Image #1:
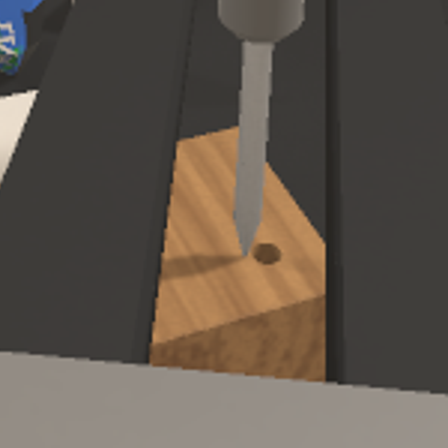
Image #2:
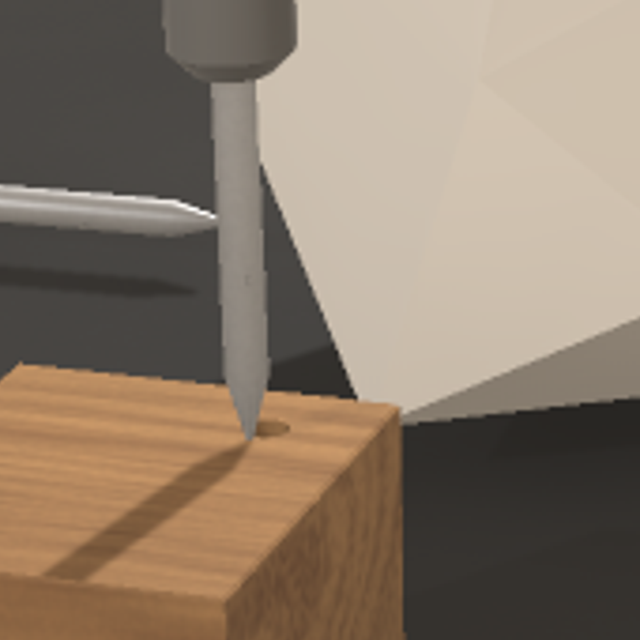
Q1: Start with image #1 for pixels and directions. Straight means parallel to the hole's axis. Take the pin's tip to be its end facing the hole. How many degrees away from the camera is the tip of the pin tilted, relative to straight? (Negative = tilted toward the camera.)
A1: -2°

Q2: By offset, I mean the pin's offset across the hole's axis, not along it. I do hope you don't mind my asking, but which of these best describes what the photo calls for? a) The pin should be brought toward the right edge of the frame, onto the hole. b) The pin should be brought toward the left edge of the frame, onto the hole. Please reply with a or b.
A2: a

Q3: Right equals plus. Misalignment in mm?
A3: -3 mm

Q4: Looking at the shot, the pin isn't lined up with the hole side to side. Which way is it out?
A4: Left

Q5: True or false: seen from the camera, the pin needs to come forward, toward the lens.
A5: False

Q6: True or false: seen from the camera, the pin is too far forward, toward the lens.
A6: True

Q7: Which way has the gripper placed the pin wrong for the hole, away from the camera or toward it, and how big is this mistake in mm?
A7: Toward the camera, 1 mm.
